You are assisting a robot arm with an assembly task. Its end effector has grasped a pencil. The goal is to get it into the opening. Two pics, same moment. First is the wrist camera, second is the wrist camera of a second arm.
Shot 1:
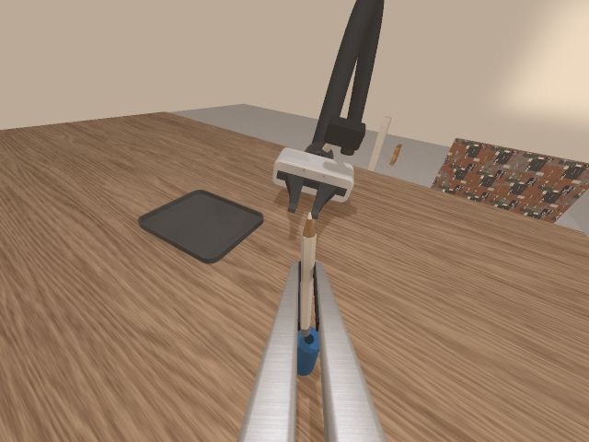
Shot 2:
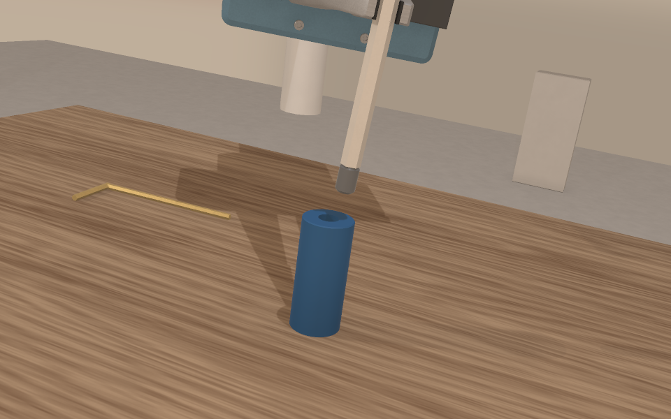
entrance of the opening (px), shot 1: (309, 338)
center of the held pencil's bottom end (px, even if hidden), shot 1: (304, 332)
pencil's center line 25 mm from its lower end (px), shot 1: (305, 313)
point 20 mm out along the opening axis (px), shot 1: (312, 326)
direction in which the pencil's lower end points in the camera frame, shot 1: [0.00, 0.82, 0.57]
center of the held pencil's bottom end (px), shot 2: (344, 191)
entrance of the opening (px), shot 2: (328, 218)
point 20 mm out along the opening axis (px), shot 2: (335, 168)
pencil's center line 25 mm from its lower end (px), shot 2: (358, 129)
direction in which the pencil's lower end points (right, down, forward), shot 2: [-0.21, 0.92, 0.34]
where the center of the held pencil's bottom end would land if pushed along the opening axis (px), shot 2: (340, 218)
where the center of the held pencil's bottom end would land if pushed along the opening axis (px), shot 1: (303, 339)
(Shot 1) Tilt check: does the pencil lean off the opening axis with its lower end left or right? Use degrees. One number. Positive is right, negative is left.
4.8
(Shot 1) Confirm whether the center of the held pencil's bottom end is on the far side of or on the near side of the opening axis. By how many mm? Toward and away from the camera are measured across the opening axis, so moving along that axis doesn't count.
1.9 mm to the near side
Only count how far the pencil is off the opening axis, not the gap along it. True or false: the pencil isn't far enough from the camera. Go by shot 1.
True
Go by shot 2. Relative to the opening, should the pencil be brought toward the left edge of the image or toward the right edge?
It should be brought toward the left edge.
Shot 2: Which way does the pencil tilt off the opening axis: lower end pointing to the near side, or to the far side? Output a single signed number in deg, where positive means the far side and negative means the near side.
1.0
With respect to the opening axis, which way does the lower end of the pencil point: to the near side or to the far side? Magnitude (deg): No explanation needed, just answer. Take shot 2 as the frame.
1.0° to the far side
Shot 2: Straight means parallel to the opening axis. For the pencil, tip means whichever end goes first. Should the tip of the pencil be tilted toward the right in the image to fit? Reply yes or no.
yes
